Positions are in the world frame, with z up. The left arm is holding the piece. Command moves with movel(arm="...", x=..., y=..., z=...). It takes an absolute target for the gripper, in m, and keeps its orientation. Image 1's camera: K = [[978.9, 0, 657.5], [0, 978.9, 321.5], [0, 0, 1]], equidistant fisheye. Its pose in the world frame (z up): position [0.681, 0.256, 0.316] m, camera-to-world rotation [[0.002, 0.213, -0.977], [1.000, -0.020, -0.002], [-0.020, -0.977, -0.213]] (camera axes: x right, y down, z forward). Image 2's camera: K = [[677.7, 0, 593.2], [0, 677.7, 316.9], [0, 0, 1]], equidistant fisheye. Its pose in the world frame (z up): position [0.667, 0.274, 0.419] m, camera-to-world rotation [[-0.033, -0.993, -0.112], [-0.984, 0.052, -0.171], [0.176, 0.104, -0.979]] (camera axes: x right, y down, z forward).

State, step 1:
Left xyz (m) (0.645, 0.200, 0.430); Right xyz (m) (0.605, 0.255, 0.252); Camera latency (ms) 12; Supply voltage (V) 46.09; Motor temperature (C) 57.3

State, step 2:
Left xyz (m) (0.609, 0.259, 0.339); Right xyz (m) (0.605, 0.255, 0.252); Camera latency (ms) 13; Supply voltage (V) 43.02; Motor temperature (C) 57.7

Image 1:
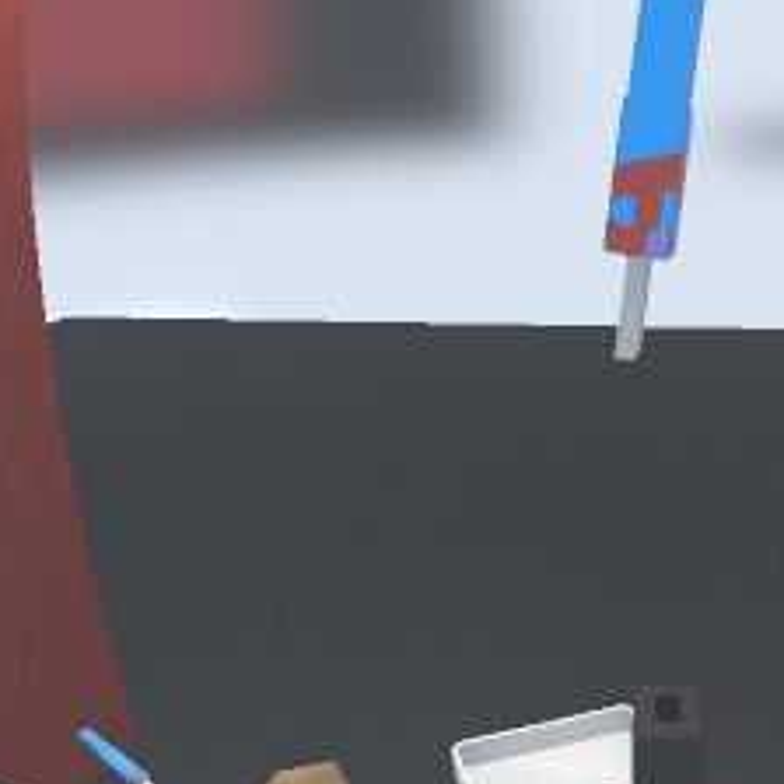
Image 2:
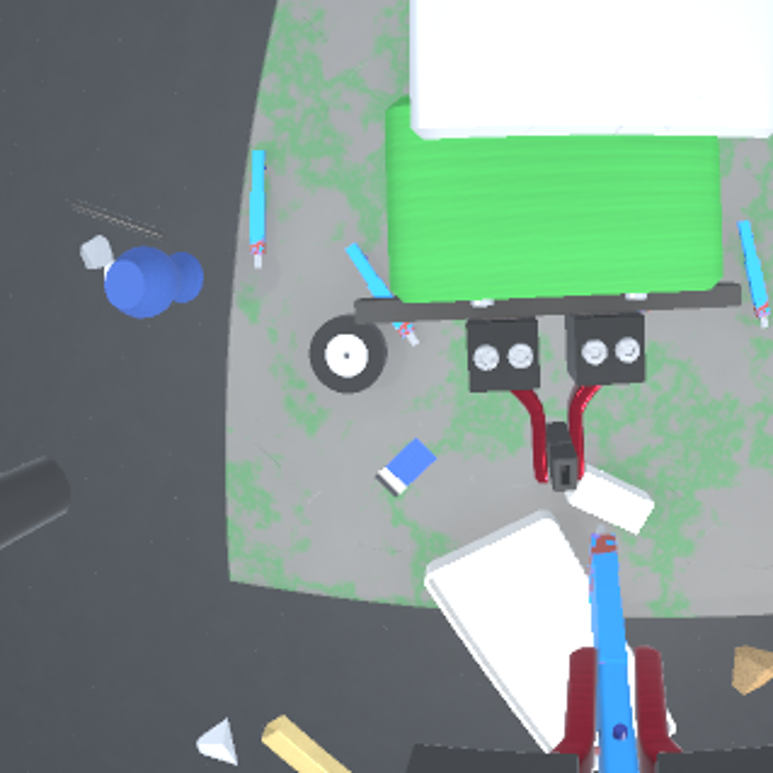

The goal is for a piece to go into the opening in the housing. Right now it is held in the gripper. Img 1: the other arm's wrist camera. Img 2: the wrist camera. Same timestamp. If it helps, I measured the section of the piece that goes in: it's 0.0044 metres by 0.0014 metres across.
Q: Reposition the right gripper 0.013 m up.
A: movel(arm="right", x=0.605, y=0.255, z=0.265)
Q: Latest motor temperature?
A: 57.7 C
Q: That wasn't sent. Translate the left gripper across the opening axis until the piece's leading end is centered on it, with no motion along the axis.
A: movel(arm="left", x=0.607, y=0.262, z=0.339)
